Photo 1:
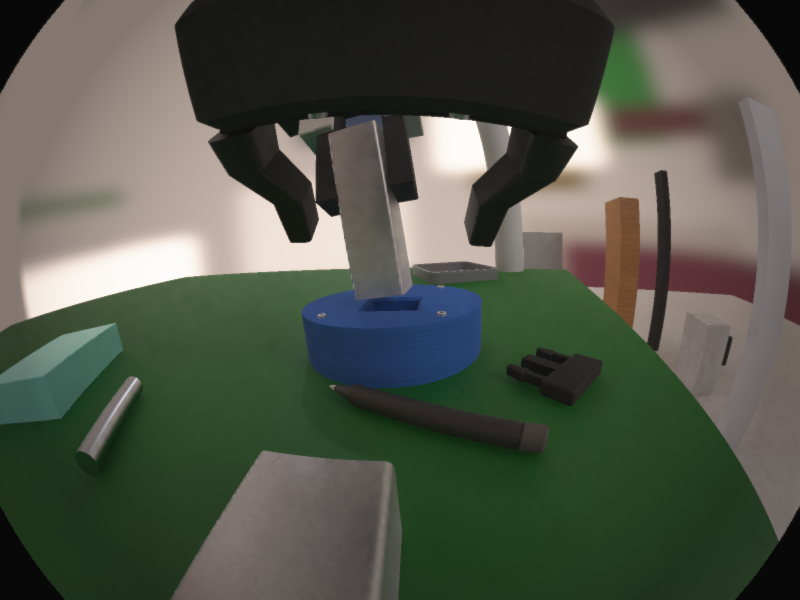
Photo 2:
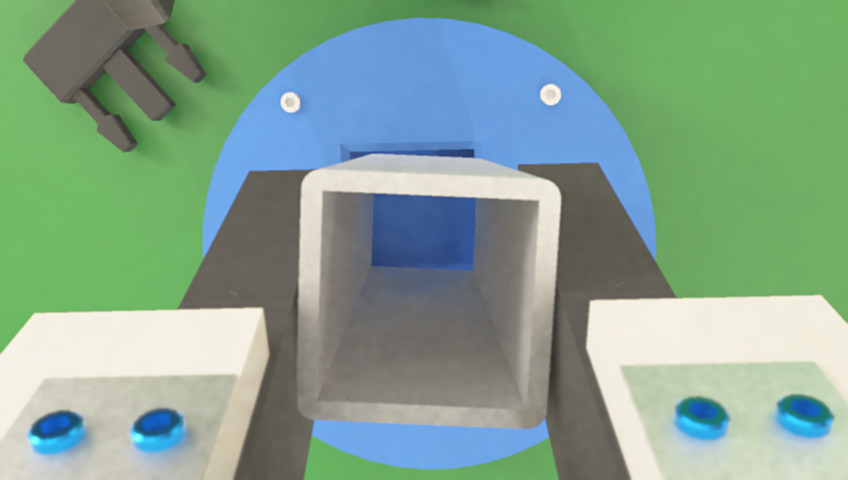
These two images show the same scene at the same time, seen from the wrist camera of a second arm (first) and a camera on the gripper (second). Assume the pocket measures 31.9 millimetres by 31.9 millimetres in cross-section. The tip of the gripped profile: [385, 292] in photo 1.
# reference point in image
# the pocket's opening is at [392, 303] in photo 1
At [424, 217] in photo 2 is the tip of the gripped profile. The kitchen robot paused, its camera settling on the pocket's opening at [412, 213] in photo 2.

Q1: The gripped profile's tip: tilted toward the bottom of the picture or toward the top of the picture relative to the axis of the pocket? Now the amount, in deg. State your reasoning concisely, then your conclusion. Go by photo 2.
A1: Tip at [424, 217]
50 mm back along its center line: [424, 244]
If it were straight, that would be at [395, 245]
The difference has a component of 1.0 px toward the top of the picture
At about 5.42 px/mm, that's 1.0 / 5.42 = 0.2 mm
Its tail end leans asin(0.2 / 50) = 0° that way
Answer: 0°
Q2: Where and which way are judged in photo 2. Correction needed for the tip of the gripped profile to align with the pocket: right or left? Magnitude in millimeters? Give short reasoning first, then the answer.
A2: Tip at [424, 217], pocket at [412, 213]
Gap along the axis ≈ 7.1 mm
Pushed straight in, it lands at [427, 214]
Its miss has a component of 15.2 px right
Scale that way ≈ 3.91 px/mm
Offset = 15.2 / 3.91 = 3.9 mm
Answer: 3.9 mm left
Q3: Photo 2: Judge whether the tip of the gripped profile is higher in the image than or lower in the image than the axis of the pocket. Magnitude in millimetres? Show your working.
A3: Tip at [424, 217], pocket at [412, 213]
Gap along the axis ≈ 7.1 mm
Pushed straight in, it lands at [427, 214]
Its miss has a component of 1.1 px toward the bottom of the picture
Scale that way ≈ 3.92 px/mm
Offset = 1.1 / 3.92 = 0.3 mm
Answer: 0.3 mm lower
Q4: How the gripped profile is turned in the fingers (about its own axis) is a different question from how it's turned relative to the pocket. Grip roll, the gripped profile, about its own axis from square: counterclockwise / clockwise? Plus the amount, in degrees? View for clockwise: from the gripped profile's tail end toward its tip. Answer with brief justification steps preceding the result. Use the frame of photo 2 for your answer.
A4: Across its tip, its midline runs from [363, 214] to [485, 220]
Square in the fingers, that would run from [363, 219] to [485, 216]
So it's rolled about 4° clockwise
Answer: 4° clockwise
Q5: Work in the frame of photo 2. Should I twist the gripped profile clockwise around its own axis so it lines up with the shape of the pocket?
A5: No
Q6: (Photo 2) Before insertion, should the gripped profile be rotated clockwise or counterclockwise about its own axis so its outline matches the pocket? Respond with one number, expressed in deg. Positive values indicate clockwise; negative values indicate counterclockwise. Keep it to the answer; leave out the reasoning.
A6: -4
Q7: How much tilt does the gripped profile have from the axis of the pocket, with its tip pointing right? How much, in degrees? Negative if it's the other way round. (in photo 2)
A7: -6
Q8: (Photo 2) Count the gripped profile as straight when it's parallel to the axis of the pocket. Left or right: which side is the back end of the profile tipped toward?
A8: Right
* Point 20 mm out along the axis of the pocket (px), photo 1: [390, 271]
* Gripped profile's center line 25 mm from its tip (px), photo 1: [378, 252]
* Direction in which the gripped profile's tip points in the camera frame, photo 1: [0.16, 0.97, 0.20]
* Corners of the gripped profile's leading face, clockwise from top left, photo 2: [365, 153], [488, 158], [482, 280], [361, 275]
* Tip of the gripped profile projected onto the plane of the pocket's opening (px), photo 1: [386, 303]
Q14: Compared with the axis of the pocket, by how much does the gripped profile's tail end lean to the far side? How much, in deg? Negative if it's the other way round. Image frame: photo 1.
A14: 1
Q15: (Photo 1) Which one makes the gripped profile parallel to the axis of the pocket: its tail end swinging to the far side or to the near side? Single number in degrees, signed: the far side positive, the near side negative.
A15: -1
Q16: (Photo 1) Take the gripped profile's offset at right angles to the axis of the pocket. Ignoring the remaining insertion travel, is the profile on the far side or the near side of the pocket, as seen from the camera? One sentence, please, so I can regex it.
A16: It is on the far side.
